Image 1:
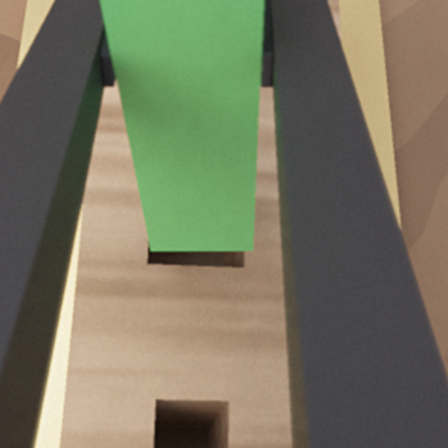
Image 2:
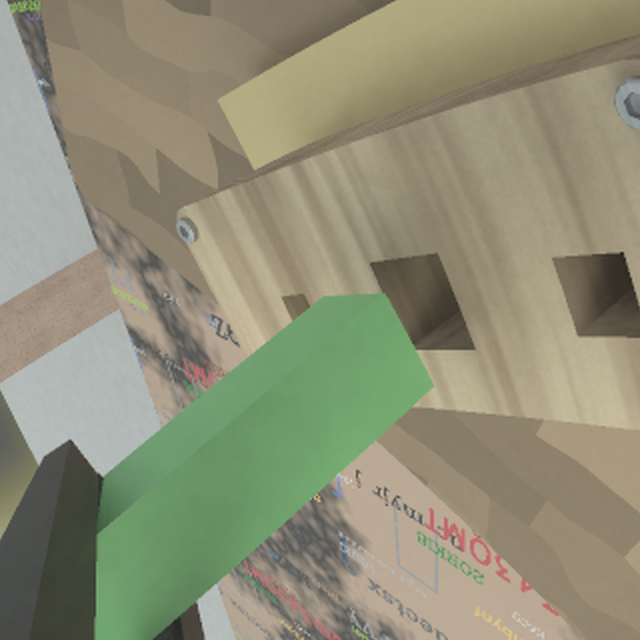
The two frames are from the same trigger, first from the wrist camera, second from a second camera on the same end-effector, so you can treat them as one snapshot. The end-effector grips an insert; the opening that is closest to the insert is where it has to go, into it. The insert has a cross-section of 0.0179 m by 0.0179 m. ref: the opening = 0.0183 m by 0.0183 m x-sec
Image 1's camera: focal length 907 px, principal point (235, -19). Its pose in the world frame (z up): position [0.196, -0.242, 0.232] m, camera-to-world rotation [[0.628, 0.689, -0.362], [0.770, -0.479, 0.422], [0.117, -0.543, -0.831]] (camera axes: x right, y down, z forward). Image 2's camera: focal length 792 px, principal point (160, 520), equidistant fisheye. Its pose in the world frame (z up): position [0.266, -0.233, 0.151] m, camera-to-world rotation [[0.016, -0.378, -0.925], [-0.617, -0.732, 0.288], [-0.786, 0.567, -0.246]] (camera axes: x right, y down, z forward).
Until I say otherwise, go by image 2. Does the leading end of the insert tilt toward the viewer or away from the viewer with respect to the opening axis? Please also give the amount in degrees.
6 degrees toward
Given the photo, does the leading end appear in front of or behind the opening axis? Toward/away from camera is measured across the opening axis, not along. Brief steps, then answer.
Image 2: leading end at (377, 339), opening at (421, 304)
Image 1: leading end at (203, 202), opening at (197, 218)
Let g be the gap along the axis, d the offset away from image 2's camera, and s the offset downward in image 2
s ≈ 0.6 mm
In image 2 it looks 9.5 mm out along the axis: 0.78 g + 0.62 d = 9.5
In image 1 it looks 0.3 mm across the axis (right is positive): -0.54 d - 0.84 s = 0.3
Solving: g = 13.4 mm, d = -1.5 mm
So: In front
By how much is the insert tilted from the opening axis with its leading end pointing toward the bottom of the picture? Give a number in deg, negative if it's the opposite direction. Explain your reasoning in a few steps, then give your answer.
Leading end at (377, 339)
50 mm back along its center line: (151, 533)
If it were straight, that would be at (139, 507)
The difference has a component of 29.0 px toward the bottom of the picture
At about 6.77 px/mm, that's 29.0 / 6.77 = 4.3 mm
Its rear end leans asin(4.3 / 50) = 5° that way, so its leading end points toward the top of the picture
So: -5
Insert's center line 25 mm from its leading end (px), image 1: (198, 137)
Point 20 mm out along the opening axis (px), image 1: (206, 180)
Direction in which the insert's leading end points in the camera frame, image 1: [0.00, 0.60, 0.80]
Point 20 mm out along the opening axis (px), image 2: (344, 357)
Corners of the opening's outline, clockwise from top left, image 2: (369, 262), (437, 253), (476, 350), (406, 349)
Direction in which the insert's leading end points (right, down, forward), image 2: [0.75, -0.64, 0.14]
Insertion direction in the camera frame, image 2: [0.79, -0.57, 0.25]
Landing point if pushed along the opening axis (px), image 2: (427, 304)
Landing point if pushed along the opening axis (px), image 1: (196, 226)
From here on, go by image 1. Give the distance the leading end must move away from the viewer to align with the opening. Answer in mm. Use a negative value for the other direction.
1.6
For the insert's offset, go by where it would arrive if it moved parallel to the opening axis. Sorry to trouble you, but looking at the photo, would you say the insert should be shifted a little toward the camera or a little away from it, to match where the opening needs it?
away
